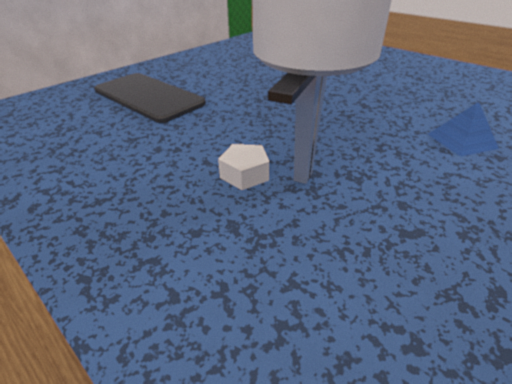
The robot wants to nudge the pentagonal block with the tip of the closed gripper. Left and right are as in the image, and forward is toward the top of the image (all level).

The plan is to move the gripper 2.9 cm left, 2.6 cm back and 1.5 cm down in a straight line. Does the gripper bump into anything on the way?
Yes
